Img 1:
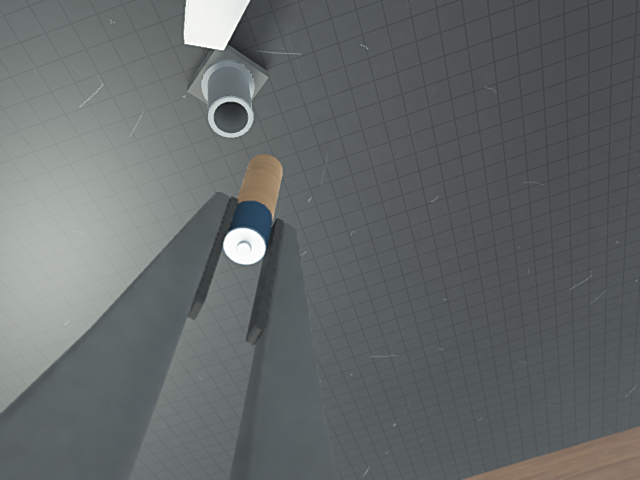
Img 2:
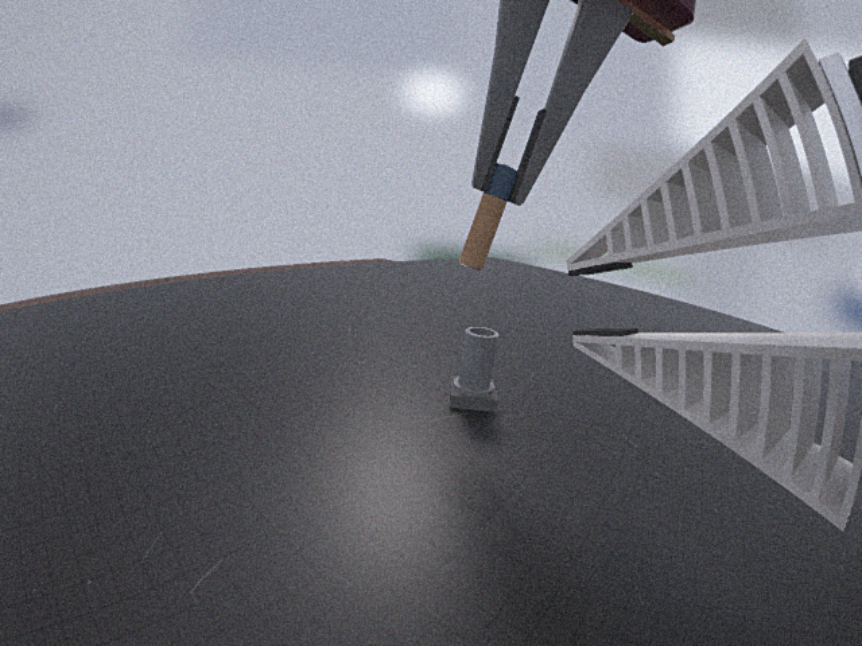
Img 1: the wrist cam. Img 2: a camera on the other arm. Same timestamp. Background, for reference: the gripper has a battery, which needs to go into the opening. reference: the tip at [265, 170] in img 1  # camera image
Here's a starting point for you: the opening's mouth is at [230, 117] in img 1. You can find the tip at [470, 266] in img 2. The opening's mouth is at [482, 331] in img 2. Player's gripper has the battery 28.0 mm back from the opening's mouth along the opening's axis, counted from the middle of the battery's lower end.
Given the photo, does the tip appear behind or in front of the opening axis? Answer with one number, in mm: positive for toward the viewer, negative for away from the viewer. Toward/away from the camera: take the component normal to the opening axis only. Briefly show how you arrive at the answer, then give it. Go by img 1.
Img 1: tip at [265, 170], opening at [230, 117]
Img 2: tip at [470, 266], opening at [482, 331]
Let g be the gap along the axis, d the offset away from img 1's camera, and s the offset to the right in img 1
s ≈ 8.4 mm
In img 1 it looks 15.8 mm out along the axis: 0.43 g + 0.9 d - 0.04 s = 15.8
In img 2 it looks 25.9 mm out along the axis: 0.96 g + 0.19 d - 0.22 s = 25.9
Solving: g = 28.0 mm, d = 4.5 mm
=> -4.5
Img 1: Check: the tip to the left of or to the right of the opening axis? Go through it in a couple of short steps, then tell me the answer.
Tip at [265, 170], opening at [230, 117]
Gap along the axis ≈ 28.0 mm
Pushed straight in, it lands at [258, 127]
Its miss has a component of 25.6 px to the right
Scale that way ≈ 3.04 px/mm
Offset = 25.6 / 3.04 = 8.4 mm
=> right
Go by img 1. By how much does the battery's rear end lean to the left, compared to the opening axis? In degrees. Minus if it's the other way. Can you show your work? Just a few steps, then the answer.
Tip at [265, 170]
30 mm back along its center line: [252, 218]
If it were straight, that would be at [275, 229]
The difference has a component of 21.3 px to the left
At about 3.93 px/mm, that's 21.3 / 3.93 = 5.4 mm
Its rear end leans asin(5.4 / 30) = 10° that way, so its tip points to the right
=> +10
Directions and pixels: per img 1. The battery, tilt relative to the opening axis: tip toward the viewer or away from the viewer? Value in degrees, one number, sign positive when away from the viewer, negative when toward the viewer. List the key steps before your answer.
Tip at [265, 170]
30 mm back along its center line: [252, 218]
If it were straight, that would be at [275, 229]
The difference has a component of 12.4 px toward the viewer
At about 3.18 px/mm, that's 12.4 / 3.18 = 3.9 mm
Its rear end leans asin(3.9 / 30) = 7° that way, so its tip points away from the viewer
=> +7
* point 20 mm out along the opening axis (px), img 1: [233, 146]
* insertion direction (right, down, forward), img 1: [-0.15, -0.61, 0.78]
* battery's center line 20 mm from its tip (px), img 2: [486, 221]
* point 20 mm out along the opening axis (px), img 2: [489, 287]
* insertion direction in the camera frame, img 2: [-0.11, 0.95, 0.29]
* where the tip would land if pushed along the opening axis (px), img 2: [461, 330]
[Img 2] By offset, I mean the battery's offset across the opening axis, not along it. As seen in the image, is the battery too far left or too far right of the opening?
Too far left
